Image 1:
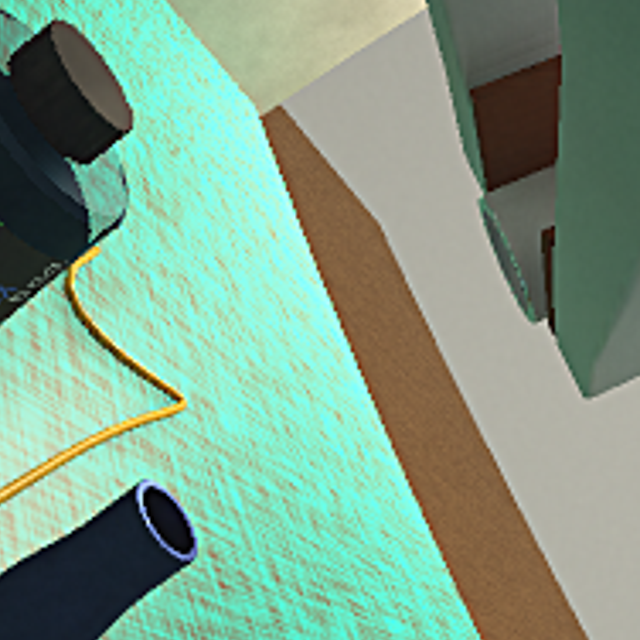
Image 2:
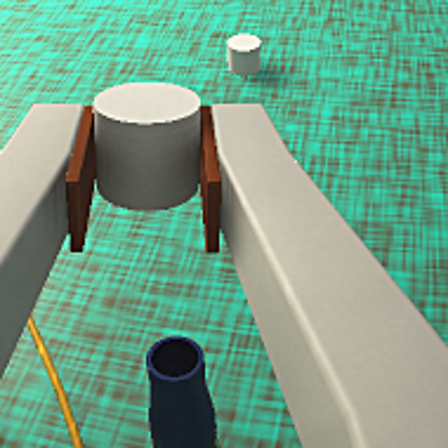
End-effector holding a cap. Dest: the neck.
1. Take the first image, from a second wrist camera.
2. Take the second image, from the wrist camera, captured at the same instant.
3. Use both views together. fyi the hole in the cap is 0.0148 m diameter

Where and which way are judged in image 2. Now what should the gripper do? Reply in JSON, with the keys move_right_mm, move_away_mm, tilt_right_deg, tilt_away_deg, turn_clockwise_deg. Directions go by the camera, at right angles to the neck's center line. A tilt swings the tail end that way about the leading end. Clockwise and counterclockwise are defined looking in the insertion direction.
{"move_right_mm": 1.3, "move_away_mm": 6.7, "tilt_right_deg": -5, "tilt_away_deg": -11, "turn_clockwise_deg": 0}
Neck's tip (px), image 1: (168, 520)
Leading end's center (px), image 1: (505, 261)
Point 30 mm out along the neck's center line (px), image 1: (324, 409)
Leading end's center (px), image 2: (147, 186)
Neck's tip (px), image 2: (174, 357)
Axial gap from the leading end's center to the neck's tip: 63 mm
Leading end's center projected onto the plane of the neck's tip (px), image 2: (172, 380)
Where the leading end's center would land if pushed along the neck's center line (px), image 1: (141, 511)

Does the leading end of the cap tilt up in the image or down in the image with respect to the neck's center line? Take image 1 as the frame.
Up

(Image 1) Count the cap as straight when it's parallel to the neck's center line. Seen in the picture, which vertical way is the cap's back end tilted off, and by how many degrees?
Down, 9°

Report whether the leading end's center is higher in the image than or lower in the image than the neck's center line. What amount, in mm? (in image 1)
3 mm higher

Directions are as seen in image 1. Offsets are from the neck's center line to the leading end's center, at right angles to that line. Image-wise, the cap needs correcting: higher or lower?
Lower
